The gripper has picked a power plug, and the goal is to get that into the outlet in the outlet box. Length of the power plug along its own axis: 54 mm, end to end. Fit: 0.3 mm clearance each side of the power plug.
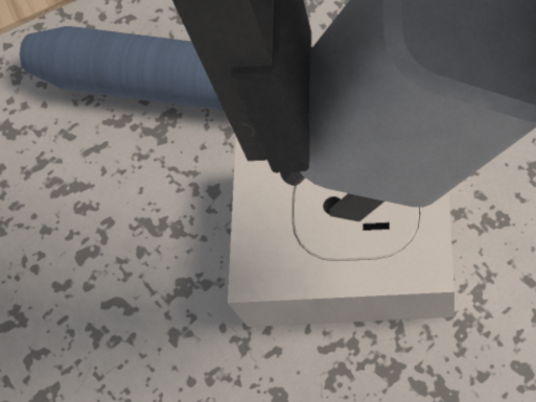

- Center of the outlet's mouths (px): (355, 204)
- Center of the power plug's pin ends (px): (319, 181)
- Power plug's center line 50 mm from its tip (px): (464, 42)
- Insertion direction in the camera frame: [0.02, 0.38, 0.93]
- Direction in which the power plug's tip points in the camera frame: [-0.53, 0.36, 0.76]
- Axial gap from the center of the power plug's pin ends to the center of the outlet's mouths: 0.0527 m
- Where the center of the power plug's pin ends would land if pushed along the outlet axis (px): (350, 271)
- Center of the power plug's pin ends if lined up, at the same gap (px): (327, 98)
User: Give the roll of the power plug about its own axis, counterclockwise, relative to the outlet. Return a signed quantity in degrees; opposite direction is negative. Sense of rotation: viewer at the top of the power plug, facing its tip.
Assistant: 0.0
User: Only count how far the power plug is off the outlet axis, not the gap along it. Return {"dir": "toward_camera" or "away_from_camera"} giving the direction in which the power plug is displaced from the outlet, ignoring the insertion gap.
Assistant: {"dir": "toward_camera"}
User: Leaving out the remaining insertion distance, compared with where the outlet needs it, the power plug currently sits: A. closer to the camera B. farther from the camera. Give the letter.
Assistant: A
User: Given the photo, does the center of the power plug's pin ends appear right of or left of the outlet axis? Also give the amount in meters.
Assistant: Left, 0.0062 m
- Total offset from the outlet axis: 0.0183 m
